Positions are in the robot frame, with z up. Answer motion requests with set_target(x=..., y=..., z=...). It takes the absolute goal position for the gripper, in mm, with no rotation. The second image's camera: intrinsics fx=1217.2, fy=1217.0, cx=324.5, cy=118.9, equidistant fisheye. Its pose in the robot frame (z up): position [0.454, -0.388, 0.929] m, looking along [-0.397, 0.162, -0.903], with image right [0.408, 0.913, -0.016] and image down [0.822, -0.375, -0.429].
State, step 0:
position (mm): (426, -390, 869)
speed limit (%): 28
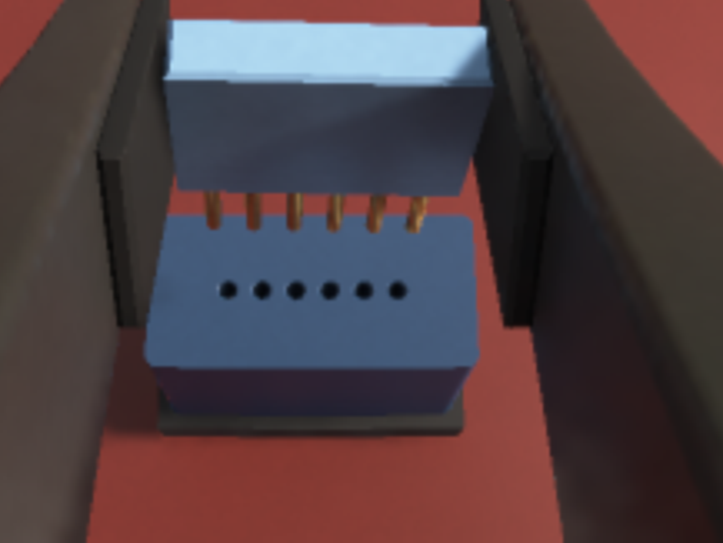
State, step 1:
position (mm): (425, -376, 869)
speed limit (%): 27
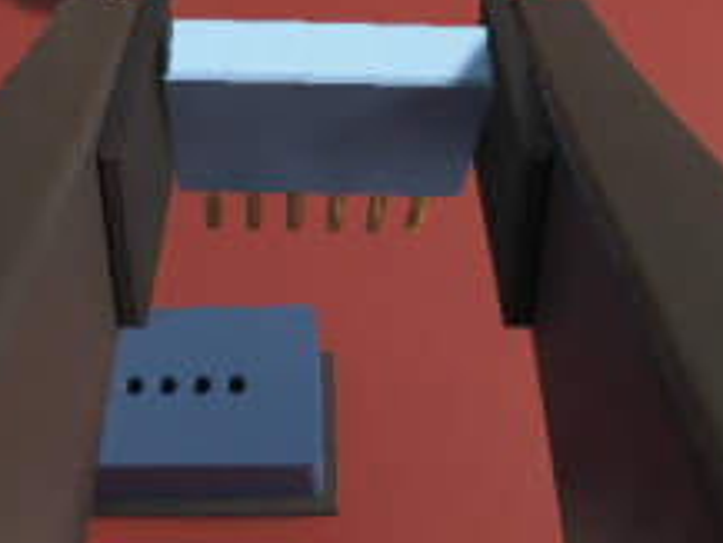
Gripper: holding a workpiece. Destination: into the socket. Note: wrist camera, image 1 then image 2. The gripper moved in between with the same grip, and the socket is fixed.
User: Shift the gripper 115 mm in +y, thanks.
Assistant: set_target(x=425, y=-261, z=869)
